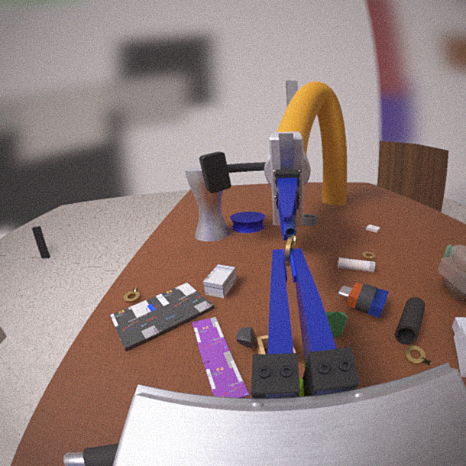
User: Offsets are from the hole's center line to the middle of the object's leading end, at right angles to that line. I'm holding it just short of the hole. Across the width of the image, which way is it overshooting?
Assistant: To the right.
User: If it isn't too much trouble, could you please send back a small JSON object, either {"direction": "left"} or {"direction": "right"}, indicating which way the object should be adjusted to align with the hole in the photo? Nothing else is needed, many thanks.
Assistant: {"direction": "left"}
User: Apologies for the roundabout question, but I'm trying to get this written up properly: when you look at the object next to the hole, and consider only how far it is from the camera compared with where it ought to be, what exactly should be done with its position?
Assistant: Move it farther from the camera
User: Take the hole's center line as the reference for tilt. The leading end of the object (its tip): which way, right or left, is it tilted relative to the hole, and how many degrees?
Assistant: Right, 11°
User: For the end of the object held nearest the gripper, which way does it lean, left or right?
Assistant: left
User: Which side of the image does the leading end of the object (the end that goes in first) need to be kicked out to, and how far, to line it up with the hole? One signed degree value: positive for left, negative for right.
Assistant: 11°
